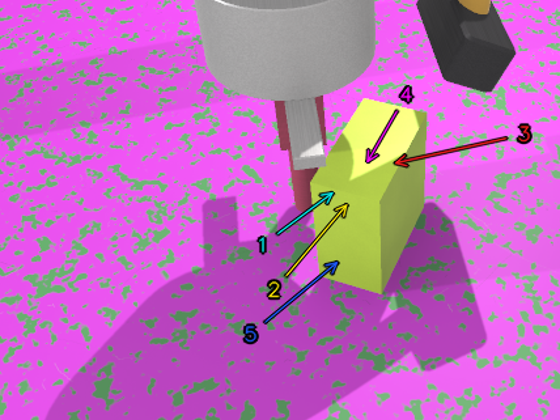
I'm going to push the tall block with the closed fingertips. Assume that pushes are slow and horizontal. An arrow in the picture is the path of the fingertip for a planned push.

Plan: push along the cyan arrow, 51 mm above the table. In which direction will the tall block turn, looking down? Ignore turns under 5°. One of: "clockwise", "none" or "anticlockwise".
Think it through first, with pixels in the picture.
The push goes from [277, 233] to [332, 193].
In the picture, it goes mostly right.
The center of mass is at [372, 195]. Projected to the push's height, it's at [371, 161].
The push's line passes through the center of mass.
Pushing right, through the center of mass, slides it with almost no turn.
Answer: none
